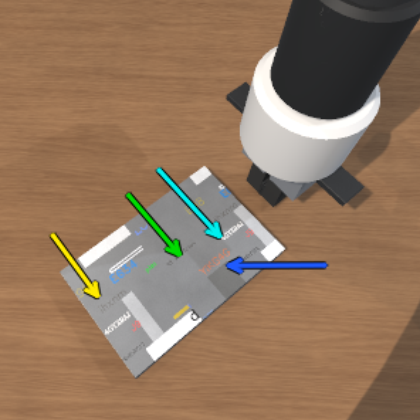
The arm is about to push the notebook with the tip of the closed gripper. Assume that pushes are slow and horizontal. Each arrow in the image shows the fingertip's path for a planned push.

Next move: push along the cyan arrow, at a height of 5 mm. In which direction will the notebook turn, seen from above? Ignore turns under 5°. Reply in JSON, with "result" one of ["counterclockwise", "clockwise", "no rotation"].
{"result": "clockwise"}
